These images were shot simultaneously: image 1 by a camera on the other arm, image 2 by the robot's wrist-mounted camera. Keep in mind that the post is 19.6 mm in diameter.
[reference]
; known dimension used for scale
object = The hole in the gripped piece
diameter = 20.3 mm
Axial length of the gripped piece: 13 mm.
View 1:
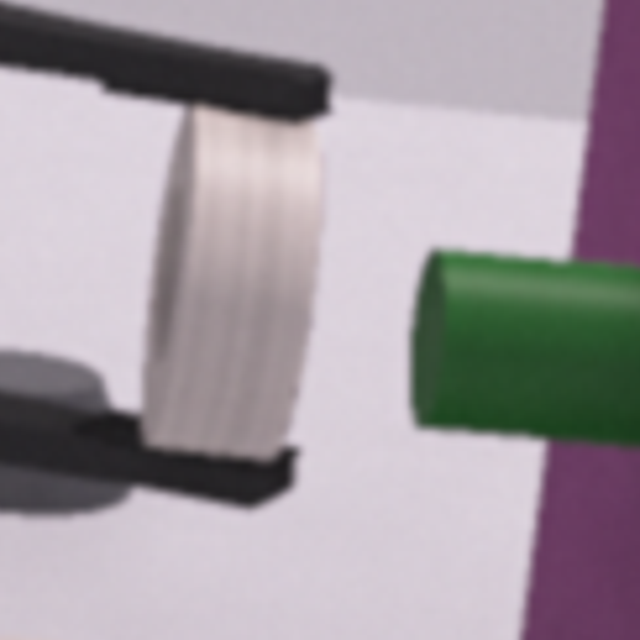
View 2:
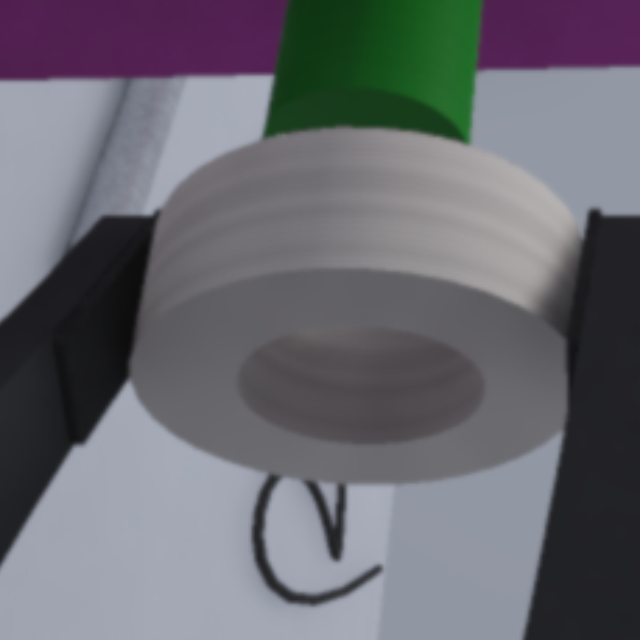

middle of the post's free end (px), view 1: [426, 338]
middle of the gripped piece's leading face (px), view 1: [290, 289]
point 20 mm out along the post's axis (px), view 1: [242, 321]
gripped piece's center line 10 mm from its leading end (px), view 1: [199, 277]
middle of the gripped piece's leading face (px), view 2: [374, 253]
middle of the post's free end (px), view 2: [366, 151]
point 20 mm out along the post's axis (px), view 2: [342, 332]
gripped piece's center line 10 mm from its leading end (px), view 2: [365, 352]
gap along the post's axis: 14.6 mm
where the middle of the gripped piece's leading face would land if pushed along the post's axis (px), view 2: [390, 122]
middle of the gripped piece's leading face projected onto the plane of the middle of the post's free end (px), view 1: [423, 301]

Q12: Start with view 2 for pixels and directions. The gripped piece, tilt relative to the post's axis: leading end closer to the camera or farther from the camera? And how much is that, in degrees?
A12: farther, 1°

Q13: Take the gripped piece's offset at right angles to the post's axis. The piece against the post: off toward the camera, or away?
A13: toward the camera

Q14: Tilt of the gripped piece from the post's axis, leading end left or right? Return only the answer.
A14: left
